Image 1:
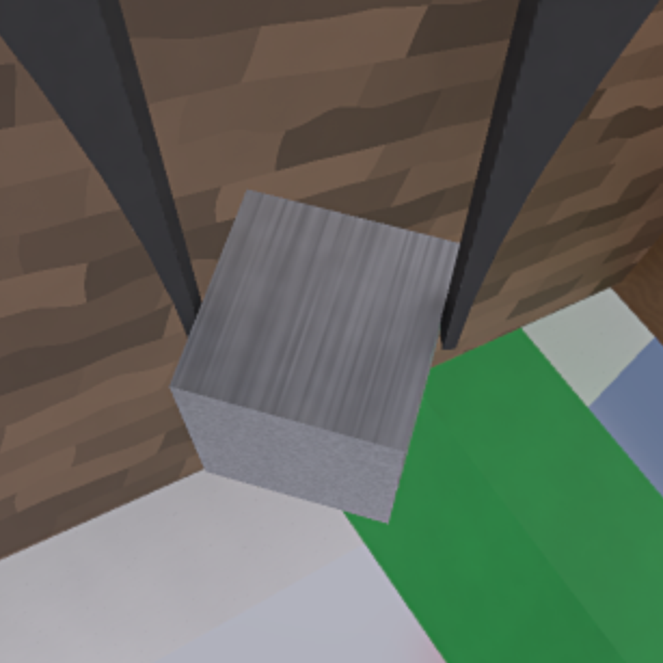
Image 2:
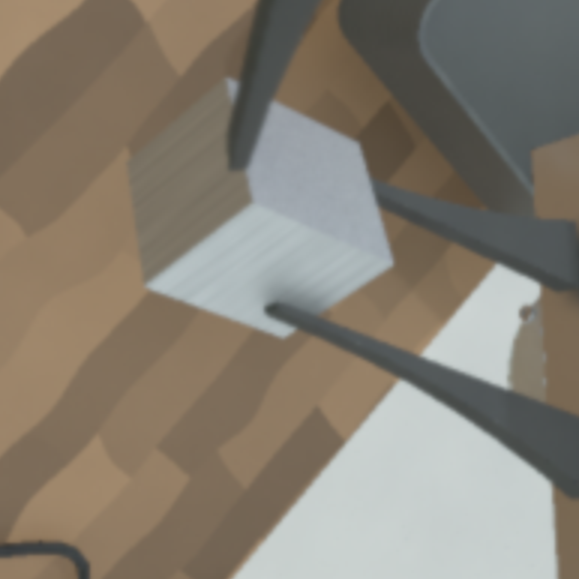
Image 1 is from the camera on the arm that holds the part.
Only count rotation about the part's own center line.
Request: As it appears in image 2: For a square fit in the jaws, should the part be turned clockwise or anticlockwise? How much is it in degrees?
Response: clockwise, 17.3 deg
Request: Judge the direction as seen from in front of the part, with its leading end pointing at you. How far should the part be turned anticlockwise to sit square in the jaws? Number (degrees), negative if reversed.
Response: -17.3
